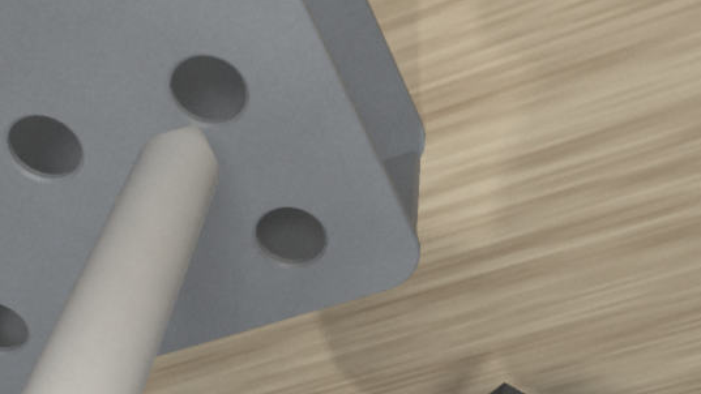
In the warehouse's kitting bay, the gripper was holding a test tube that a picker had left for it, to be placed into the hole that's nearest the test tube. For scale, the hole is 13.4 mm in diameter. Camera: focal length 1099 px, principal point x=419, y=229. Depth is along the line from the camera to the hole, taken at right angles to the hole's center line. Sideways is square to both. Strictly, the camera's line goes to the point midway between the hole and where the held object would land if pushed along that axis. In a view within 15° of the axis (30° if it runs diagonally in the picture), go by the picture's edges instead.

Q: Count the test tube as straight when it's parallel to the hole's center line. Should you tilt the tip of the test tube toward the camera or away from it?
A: toward
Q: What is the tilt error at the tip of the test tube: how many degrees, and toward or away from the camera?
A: 2° away from the camera
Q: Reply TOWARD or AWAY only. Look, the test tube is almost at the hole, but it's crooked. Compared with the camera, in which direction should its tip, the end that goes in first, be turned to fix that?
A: TOWARD
